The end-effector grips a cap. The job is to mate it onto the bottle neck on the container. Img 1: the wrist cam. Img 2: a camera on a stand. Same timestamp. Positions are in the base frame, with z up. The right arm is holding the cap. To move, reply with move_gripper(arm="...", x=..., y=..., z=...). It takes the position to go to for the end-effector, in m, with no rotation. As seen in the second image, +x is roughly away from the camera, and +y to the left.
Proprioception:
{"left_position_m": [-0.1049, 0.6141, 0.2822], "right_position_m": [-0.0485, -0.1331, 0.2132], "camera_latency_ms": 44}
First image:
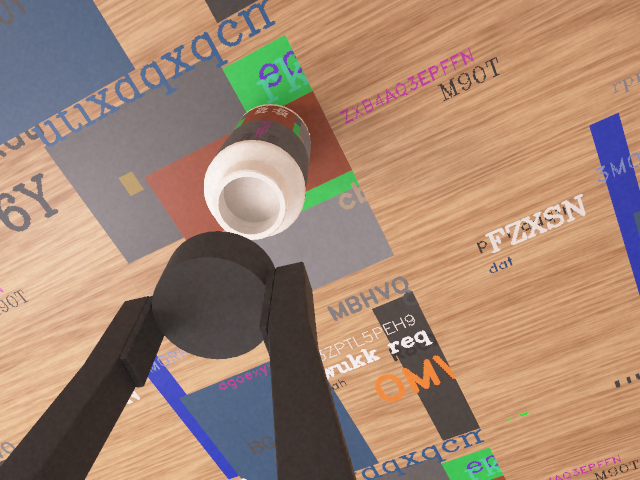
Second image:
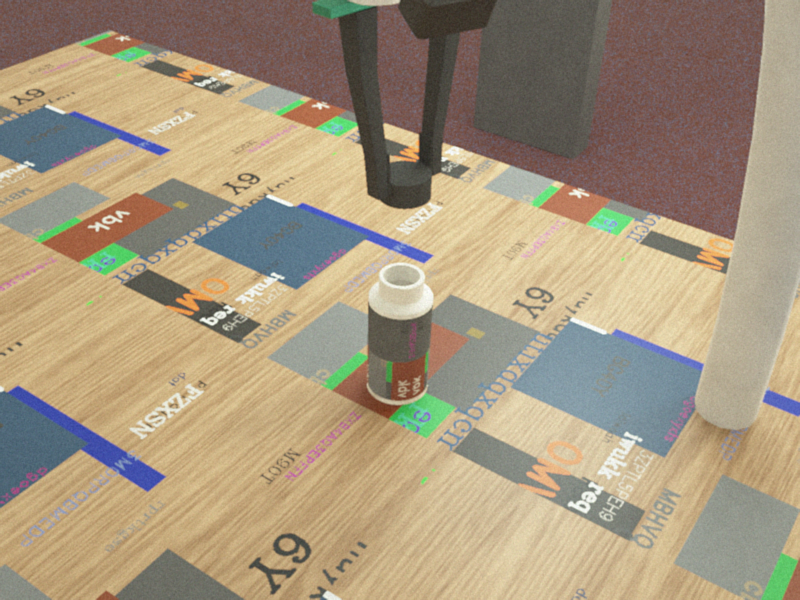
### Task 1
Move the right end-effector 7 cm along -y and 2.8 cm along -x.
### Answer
move_gripper(arm="right", x=-0.0765, y=-0.2031, z=0.2132)
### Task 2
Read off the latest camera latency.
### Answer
44 ms
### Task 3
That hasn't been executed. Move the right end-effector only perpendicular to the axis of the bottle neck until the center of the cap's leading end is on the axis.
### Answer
move_gripper(arm="right", x=-0.0485, y=-0.1333, z=0.2132)
